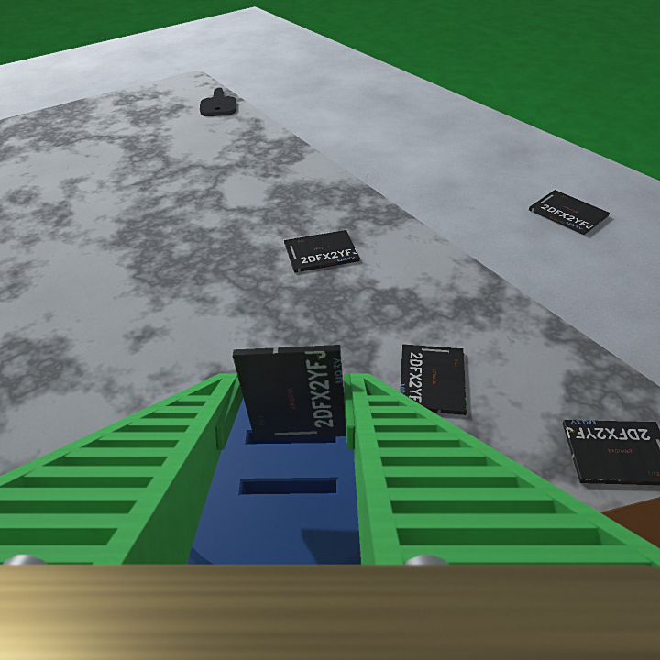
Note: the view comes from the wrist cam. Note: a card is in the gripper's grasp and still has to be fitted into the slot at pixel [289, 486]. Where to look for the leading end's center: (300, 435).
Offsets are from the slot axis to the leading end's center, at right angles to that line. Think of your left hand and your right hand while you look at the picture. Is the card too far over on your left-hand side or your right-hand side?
It's too far over on the right-hand side.
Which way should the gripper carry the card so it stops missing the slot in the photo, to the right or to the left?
It should carry it to the left.
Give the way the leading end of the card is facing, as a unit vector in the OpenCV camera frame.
[0.07, 0.72, 0.69]
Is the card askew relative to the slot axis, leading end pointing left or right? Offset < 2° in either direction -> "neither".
Right
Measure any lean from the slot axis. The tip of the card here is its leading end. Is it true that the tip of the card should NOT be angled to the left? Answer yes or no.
no
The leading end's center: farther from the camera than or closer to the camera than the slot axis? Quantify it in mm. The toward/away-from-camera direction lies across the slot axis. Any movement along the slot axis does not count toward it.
Farther, 4.7 mm
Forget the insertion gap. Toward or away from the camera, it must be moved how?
Toward the camera
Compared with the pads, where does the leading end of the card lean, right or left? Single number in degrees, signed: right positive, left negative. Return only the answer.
4
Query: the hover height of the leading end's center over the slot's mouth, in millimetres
15.9 mm
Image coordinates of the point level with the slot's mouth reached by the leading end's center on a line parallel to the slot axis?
(304, 469)
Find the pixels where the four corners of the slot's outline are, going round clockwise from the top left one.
(242, 480), (336, 479), (336, 492), (240, 493)
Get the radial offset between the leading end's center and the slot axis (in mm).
6.6 mm
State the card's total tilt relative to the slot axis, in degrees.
3°
